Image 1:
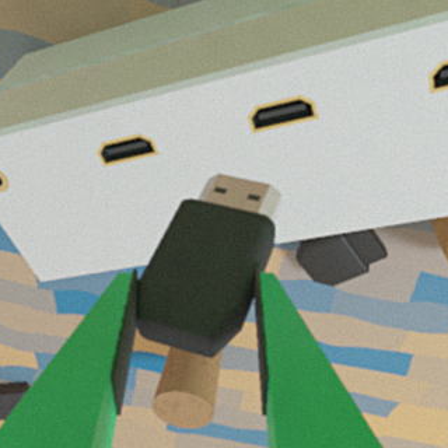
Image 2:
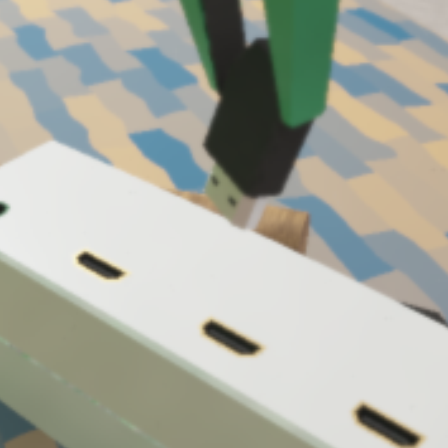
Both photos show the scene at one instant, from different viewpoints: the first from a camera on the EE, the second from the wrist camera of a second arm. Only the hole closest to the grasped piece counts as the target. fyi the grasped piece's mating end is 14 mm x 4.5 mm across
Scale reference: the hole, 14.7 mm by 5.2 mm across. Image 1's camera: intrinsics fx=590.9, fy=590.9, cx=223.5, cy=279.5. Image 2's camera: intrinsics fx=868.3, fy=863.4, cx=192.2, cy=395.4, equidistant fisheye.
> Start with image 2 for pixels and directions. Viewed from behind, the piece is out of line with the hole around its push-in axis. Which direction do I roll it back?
Counterclockwise

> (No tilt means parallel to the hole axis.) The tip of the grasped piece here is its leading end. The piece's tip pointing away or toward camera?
away

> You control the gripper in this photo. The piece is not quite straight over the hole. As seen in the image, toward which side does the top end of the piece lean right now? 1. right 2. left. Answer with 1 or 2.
1

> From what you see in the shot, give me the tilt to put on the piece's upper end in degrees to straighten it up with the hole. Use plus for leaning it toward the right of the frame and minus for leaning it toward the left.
-16°

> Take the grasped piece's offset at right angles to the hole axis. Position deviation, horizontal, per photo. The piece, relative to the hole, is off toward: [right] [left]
Left

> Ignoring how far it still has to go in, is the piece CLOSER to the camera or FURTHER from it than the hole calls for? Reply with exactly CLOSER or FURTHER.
CLOSER

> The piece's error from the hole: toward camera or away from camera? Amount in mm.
Toward camera, 6.7 mm.

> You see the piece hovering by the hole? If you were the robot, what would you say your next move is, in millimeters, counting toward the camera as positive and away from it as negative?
-6.7 mm
